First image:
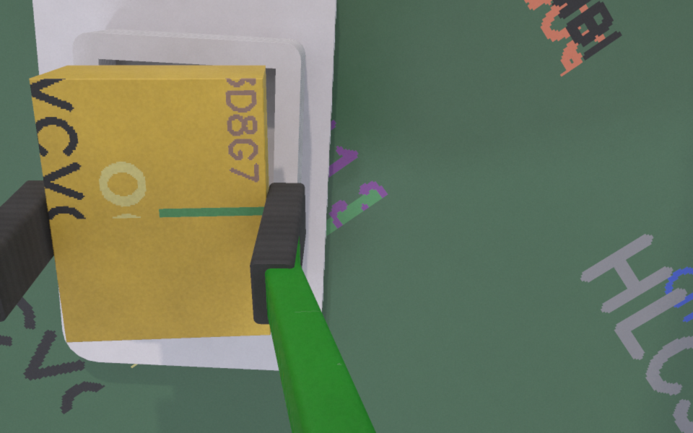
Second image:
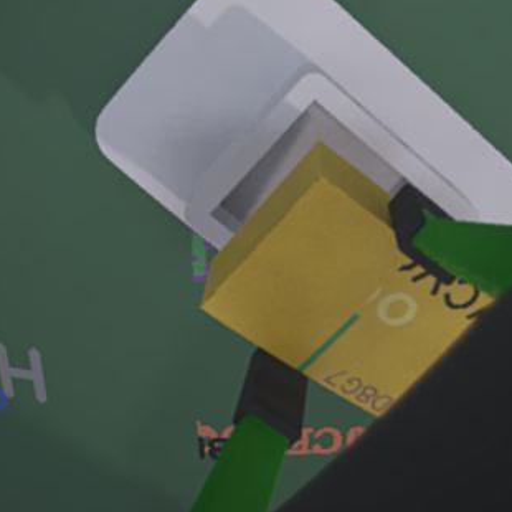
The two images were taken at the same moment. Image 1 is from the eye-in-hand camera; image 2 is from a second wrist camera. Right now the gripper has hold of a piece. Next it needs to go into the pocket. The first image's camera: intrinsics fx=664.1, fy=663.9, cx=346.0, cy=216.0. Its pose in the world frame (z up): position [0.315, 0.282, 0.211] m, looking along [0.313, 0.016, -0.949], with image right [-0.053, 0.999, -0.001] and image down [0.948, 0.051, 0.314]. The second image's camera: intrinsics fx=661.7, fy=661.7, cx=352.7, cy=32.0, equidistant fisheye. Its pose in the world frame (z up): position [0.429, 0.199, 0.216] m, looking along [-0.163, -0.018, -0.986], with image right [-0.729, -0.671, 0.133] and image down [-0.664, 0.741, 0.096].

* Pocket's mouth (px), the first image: (189, 172)
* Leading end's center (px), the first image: (176, 185)
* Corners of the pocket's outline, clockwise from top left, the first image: (98, 58), (275, 68), (271, 274), (111, 267)
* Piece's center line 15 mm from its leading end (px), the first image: (166, 203)
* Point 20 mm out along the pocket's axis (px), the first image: (171, 192)
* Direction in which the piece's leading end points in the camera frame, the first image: [-0.09, -0.32, 0.94]
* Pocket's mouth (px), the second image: (336, 220)
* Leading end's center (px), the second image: (348, 262)
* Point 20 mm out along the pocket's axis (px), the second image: (344, 246)
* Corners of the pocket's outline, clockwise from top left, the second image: (314, 99), (457, 221), (356, 325), (209, 214)
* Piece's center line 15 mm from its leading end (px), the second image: (352, 291)
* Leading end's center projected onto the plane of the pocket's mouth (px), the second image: (338, 230)
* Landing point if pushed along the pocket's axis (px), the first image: (196, 162)
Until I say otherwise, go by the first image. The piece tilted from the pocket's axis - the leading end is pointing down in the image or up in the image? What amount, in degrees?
0°
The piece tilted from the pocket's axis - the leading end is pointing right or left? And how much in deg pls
Left, 5°
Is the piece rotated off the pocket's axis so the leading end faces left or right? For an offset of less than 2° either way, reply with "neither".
Left
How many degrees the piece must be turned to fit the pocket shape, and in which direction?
2° clockwise
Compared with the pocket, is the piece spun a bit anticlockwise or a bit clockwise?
anticlockwise
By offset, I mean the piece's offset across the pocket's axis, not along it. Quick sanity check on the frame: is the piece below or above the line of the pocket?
Above
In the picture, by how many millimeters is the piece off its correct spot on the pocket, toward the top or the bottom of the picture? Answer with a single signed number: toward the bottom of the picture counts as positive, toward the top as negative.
-2.8 mm
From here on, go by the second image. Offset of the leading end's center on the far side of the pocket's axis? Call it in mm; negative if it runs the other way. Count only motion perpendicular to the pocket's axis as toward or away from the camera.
+3.6
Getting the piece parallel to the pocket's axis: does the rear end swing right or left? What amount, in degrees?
Right, 5°
